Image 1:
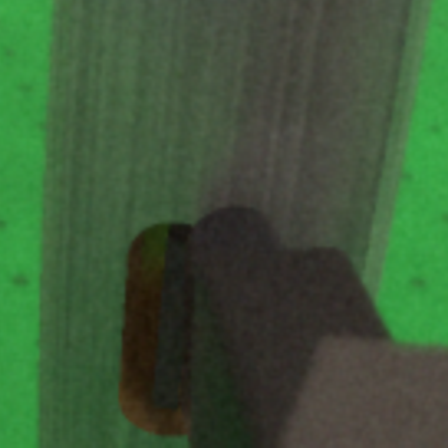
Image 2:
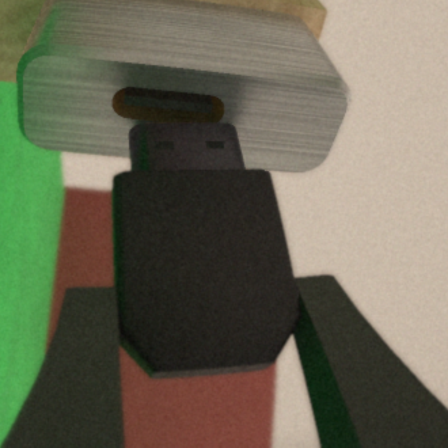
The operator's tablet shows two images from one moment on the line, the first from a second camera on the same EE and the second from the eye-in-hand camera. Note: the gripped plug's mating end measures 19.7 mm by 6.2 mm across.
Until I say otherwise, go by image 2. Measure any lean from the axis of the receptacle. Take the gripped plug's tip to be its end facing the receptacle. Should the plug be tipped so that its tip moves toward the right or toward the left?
Its tip should move toward the right.
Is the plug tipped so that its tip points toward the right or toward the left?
Its tip points toward the left.
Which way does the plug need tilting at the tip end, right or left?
Right
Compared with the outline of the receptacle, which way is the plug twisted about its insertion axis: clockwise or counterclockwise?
It's twisted counterclockwise.
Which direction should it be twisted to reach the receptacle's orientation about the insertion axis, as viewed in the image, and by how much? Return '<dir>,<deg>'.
clockwise,3
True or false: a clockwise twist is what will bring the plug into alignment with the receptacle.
True
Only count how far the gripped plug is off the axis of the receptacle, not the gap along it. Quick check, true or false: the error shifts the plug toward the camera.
False
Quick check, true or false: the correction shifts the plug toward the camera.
True
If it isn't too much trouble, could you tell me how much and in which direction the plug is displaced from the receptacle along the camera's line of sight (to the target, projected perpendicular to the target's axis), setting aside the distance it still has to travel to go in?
5 mm away from the camera
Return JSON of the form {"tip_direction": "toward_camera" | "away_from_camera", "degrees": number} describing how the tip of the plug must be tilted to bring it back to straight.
{"tip_direction": "away_from_camera", "degrees": 15}
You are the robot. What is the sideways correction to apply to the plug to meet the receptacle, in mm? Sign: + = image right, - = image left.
-2 mm
